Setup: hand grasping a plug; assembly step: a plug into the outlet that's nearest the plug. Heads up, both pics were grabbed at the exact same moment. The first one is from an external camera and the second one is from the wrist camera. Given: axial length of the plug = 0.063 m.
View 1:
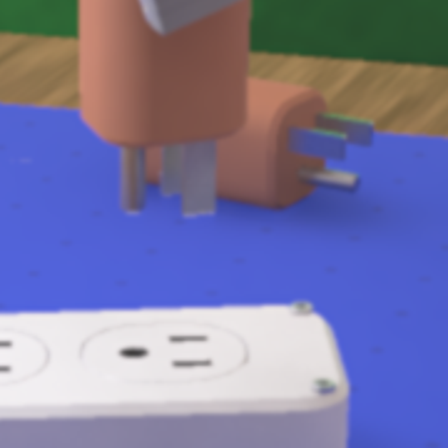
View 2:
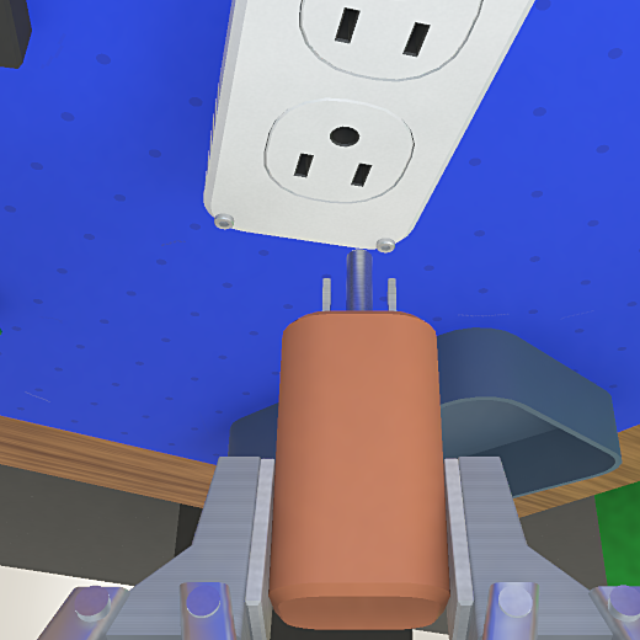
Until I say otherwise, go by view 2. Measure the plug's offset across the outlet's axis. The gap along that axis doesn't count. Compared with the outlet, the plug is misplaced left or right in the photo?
Right
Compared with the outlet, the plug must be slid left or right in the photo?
Left
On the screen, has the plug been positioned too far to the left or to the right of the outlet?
It has been positioned too far to the right.
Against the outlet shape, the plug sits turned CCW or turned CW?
CCW
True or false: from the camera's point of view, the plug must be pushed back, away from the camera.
False
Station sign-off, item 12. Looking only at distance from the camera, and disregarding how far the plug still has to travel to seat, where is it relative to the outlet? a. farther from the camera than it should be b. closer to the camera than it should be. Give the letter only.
a
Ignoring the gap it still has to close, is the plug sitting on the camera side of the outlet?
No
